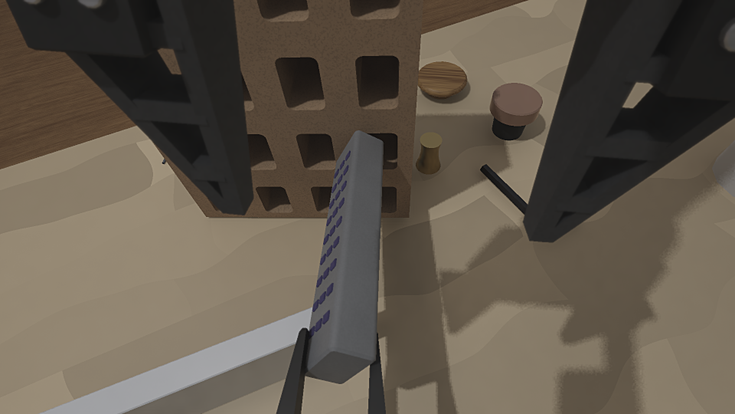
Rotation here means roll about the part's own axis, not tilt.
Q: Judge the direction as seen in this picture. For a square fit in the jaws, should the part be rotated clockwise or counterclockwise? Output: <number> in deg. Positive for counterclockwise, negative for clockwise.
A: 30

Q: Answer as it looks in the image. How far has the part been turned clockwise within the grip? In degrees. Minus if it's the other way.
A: 30
